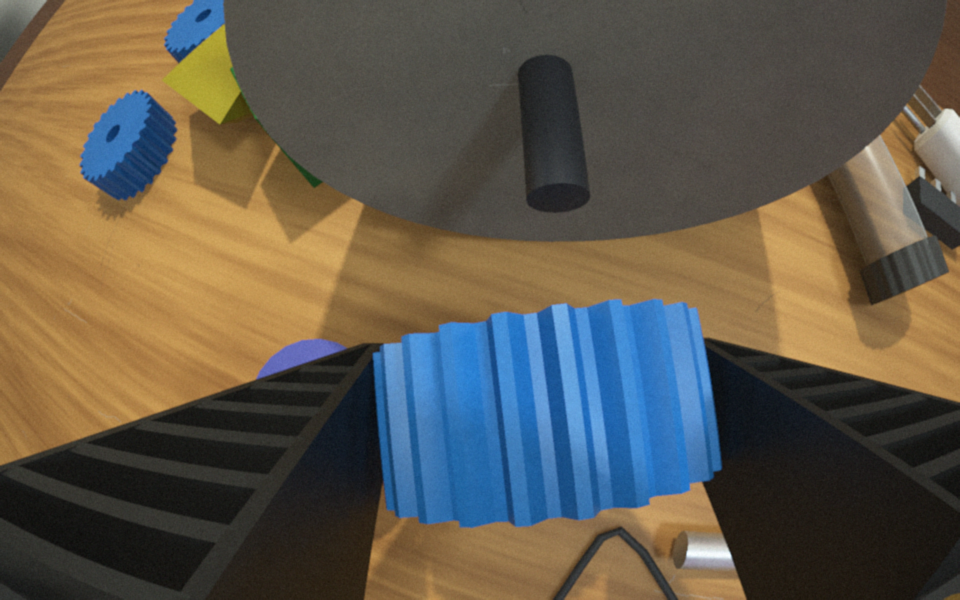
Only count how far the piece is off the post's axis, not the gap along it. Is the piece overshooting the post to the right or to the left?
left
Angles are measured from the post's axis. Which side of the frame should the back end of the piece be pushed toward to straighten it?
Left
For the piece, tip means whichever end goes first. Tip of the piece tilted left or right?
Left
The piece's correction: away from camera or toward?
Toward the camera.
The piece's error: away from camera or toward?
Away from the camera.
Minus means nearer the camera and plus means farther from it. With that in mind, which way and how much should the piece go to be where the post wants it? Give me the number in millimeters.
-12.0 mm
